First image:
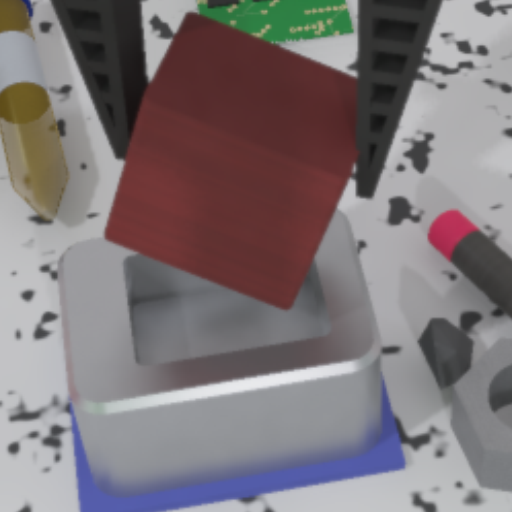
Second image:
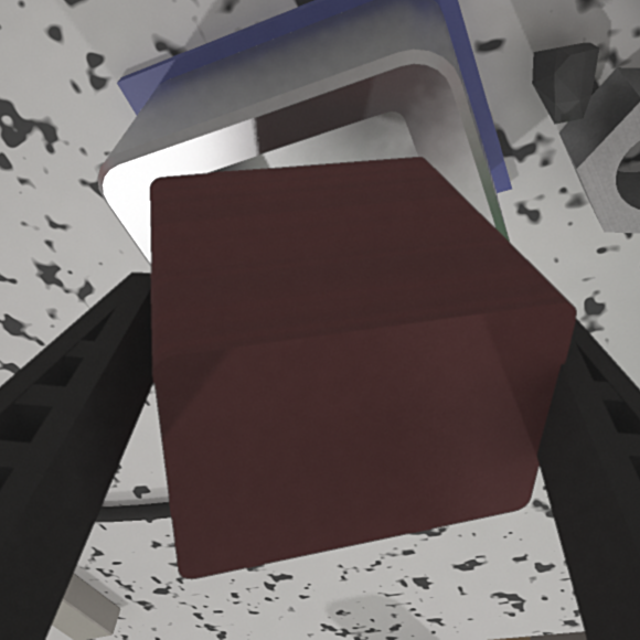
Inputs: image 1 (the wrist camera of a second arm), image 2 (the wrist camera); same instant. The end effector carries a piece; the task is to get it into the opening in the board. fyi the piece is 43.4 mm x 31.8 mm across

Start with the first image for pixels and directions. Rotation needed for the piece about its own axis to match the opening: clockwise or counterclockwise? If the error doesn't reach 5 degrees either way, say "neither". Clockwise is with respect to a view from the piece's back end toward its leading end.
Counterclockwise
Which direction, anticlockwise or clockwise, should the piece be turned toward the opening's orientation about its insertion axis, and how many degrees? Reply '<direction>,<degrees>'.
anticlockwise,24
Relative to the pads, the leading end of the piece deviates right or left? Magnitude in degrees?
Left, 18 degrees
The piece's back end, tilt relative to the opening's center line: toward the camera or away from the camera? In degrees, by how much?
0 degrees
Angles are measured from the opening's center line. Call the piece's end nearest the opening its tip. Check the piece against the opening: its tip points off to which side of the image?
Left
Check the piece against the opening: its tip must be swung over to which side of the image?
Right
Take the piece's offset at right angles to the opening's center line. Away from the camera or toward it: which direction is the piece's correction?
Toward the camera.
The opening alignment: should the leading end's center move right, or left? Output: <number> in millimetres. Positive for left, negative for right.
-0.1
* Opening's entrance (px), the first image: (224, 294)
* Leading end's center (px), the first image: (215, 227)
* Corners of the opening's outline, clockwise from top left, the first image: (121, 256), (307, 226), (333, 334), (136, 367)
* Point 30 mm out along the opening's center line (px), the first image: (213, 205)
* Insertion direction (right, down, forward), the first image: [0.03, 0.64, 0.77]
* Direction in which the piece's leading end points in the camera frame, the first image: [-0.30, 0.65, 0.70]
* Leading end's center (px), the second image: (295, 256)
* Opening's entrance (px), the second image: (315, 220)
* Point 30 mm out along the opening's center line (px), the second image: (299, 334)
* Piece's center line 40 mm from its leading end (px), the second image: (370, 442)
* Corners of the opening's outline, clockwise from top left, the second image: (171, 184), (400, 107), (454, 254), (248, 308)
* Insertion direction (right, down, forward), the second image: [0.08, -0.57, 0.82]
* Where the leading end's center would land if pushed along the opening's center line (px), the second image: (305, 198)
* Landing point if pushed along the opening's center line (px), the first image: (222, 277)
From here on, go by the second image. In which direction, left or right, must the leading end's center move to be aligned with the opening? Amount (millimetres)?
Right, 2.5 mm
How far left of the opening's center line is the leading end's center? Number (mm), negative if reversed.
2.5
